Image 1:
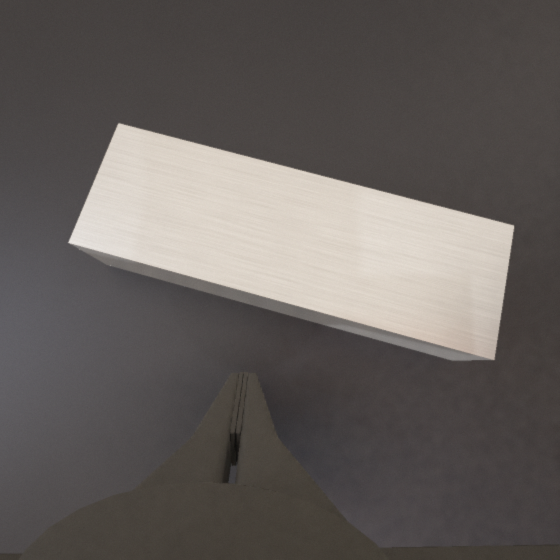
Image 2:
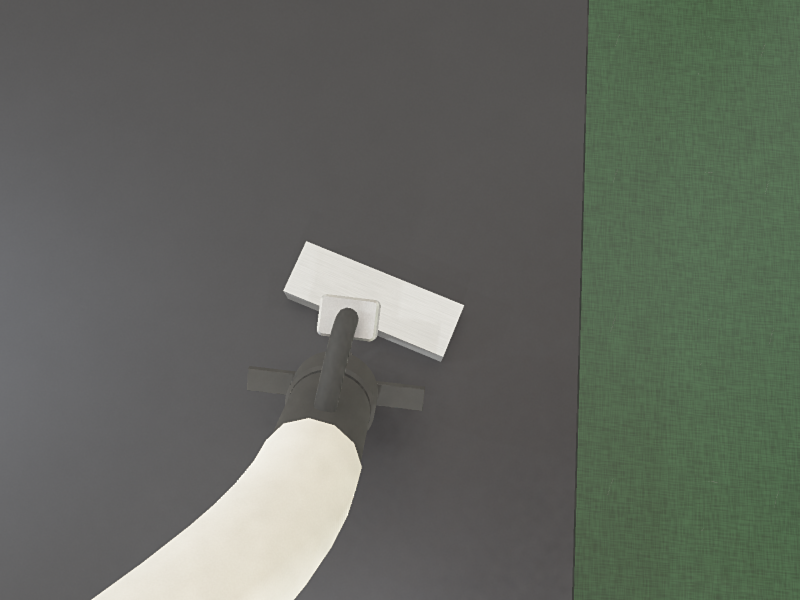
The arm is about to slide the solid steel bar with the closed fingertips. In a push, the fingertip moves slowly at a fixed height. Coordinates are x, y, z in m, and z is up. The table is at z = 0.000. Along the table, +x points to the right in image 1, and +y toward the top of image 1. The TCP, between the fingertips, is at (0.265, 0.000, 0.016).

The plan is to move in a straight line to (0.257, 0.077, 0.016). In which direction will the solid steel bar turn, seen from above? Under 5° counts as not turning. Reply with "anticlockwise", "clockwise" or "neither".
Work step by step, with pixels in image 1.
The push goes from (244, 385) to (227, 170).
In image 1, it goes mostly up.
The center of mass is at (292, 246).
The push's line passes left of the center of mass.
Pushing up, left of the center of mass, turns it clockwise.
Answer: clockwise

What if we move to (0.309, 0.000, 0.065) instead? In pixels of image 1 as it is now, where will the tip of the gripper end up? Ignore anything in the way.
(449, 401)

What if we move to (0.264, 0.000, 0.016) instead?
(241, 385)
